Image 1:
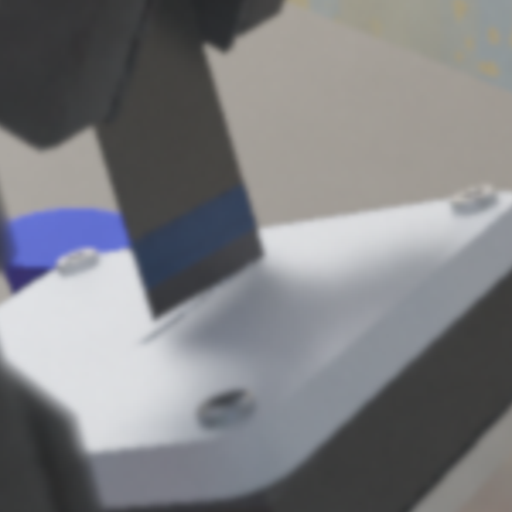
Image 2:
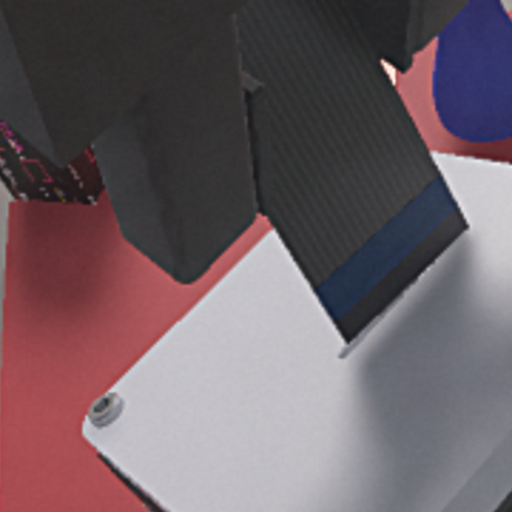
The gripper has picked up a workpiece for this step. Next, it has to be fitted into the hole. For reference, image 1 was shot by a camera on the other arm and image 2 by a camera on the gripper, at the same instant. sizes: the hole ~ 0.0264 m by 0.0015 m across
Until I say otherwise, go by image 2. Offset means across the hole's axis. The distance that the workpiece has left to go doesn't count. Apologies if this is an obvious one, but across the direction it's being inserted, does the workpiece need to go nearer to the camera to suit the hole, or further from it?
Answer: further
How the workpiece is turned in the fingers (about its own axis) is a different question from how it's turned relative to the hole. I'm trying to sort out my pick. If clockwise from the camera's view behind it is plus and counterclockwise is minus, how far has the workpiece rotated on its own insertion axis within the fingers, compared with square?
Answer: 3°
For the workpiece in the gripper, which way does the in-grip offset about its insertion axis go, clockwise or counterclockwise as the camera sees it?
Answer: clockwise
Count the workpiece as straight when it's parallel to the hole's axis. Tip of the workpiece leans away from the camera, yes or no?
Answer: No
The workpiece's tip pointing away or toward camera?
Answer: toward
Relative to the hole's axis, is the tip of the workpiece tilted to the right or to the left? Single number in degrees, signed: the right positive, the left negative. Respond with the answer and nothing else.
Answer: -3
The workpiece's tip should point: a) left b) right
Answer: b
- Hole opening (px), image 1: (199, 300)
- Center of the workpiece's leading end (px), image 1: (211, 287)
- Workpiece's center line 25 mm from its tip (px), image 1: (153, 93)
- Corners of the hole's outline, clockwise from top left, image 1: (136, 344), (248, 261), (258, 260), (146, 343)
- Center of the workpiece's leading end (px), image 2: (409, 283)
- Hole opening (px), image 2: (402, 291)
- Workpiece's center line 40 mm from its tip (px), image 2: (273, 46)
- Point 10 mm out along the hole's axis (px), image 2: (367, 241)
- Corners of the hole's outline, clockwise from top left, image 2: (456, 227), (463, 229), (343, 358), (337, 355)
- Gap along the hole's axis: 1.2 mm
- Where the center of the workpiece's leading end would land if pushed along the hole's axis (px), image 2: (413, 289)
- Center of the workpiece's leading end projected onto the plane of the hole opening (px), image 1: (214, 296)
